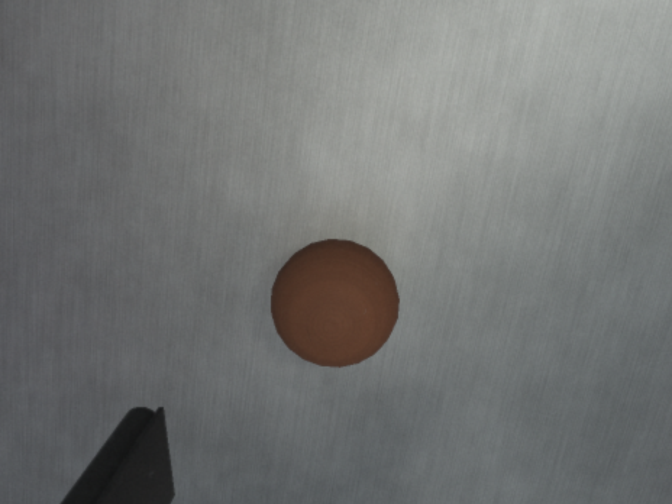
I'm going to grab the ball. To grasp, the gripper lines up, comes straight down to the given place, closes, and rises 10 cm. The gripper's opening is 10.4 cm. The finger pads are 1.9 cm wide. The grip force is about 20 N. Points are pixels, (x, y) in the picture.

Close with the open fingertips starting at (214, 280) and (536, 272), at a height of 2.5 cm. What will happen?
It's held firmly, and lifts cleanly.
